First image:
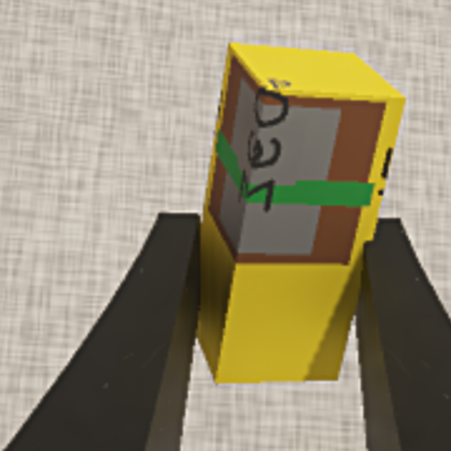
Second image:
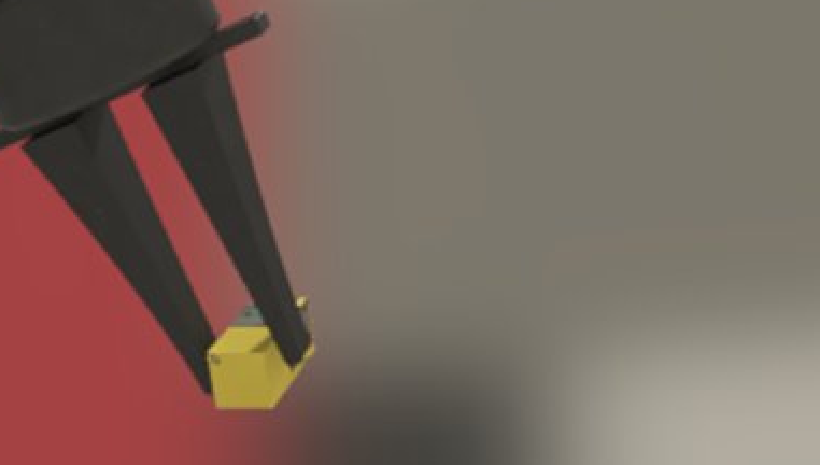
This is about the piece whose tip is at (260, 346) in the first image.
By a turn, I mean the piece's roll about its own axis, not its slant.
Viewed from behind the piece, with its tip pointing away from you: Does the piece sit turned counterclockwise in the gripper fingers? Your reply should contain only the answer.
yes
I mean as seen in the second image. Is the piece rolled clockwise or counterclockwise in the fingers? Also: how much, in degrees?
18° clockwise
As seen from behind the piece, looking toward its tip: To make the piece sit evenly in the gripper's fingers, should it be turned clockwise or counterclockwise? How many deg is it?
18° clockwise
